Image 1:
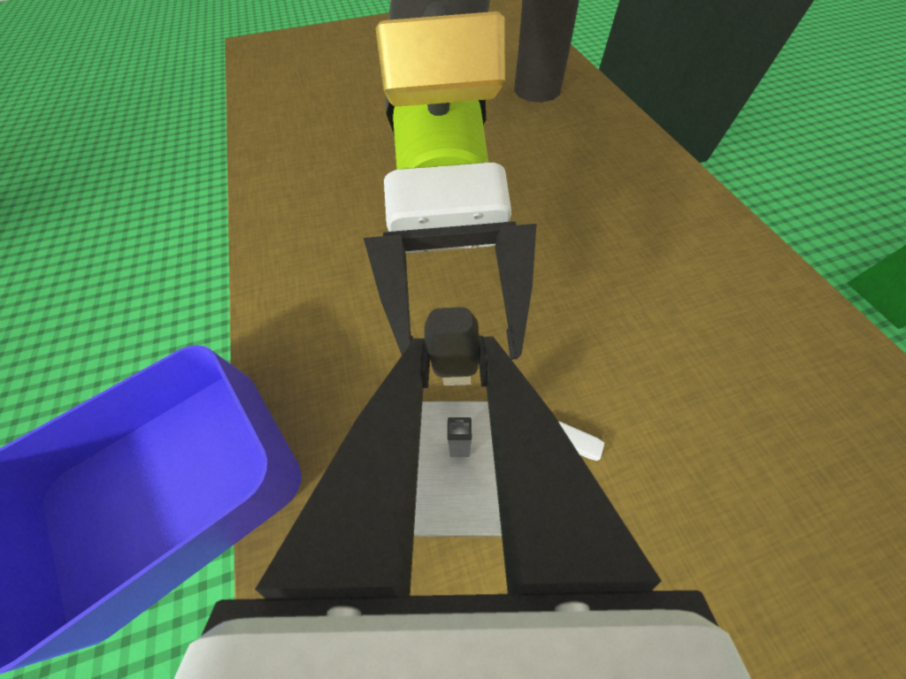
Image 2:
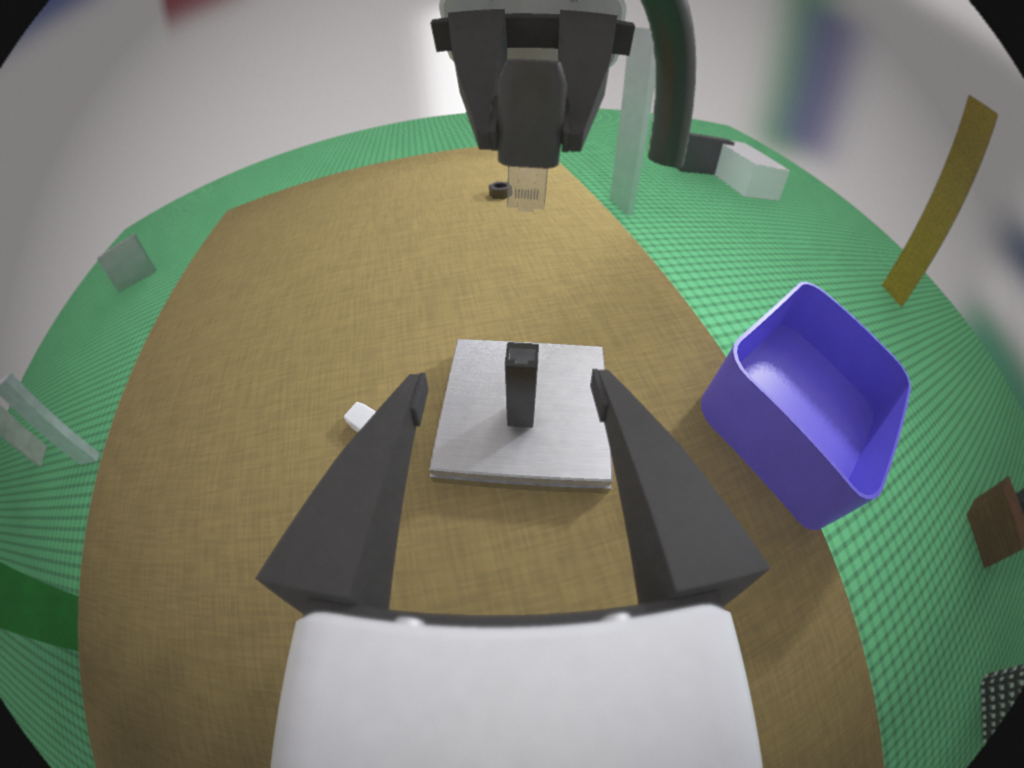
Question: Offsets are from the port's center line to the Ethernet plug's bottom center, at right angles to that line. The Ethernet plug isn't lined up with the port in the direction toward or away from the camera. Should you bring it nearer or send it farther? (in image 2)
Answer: Farther
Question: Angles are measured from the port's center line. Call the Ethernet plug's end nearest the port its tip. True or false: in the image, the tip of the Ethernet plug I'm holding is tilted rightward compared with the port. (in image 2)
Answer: False
